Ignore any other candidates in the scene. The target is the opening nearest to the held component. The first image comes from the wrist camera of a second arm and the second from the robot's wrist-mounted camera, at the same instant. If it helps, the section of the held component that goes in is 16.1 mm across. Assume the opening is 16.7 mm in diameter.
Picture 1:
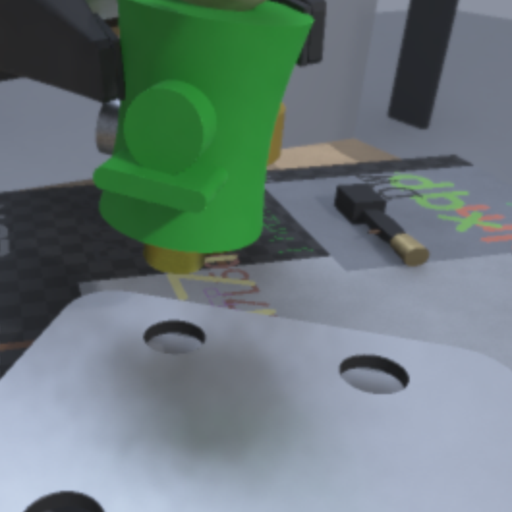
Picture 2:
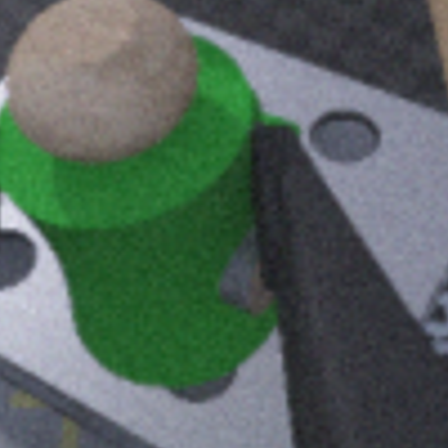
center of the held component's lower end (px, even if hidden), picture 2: [190, 323]
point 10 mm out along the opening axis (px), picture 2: [194, 341]

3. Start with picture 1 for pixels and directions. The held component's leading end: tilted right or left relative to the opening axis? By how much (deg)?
left, 8°
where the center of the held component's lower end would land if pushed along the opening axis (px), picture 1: [172, 331]
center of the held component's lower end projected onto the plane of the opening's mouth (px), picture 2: [196, 374]
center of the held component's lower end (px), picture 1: [173, 259]
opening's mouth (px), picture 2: [196, 364]
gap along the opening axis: 22.1 mm
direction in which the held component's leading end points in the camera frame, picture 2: [0.24, 0.66, 0.72]

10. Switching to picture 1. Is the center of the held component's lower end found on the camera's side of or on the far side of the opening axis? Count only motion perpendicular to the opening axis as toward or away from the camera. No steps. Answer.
far side

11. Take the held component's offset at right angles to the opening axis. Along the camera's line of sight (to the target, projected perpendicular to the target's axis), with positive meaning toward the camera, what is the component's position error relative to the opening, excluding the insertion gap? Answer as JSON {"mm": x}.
{"mm": -2.3}
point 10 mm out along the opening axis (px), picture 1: [174, 304]
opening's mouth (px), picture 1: [174, 336]
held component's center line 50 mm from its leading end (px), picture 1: [207, 49]
